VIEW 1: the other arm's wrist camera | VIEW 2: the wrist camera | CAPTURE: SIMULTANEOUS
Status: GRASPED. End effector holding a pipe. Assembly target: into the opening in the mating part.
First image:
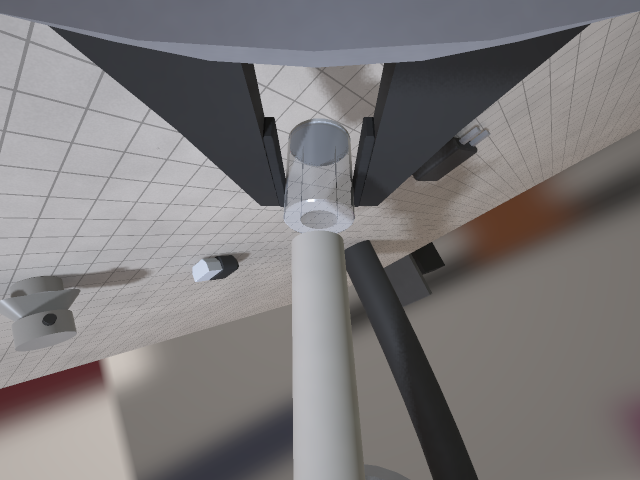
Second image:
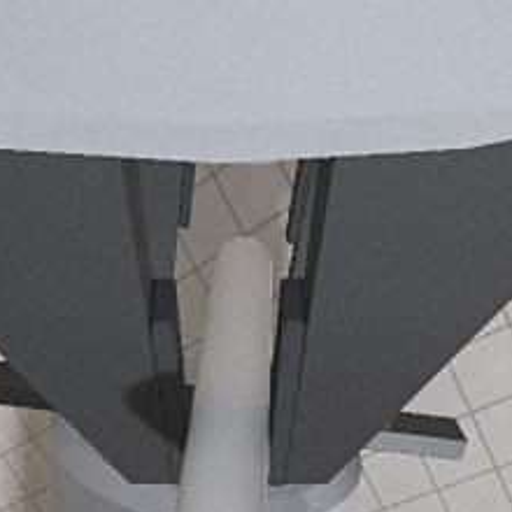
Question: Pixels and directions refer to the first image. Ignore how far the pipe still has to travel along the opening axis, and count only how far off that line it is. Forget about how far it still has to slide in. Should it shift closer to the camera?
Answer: No
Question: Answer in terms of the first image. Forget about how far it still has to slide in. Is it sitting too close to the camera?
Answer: Yes
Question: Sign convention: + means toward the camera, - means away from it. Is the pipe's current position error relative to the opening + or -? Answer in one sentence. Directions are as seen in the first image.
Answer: The error is +.
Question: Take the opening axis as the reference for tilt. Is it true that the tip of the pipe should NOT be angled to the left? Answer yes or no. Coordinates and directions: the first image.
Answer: yes
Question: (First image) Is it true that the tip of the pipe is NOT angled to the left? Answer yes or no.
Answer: no
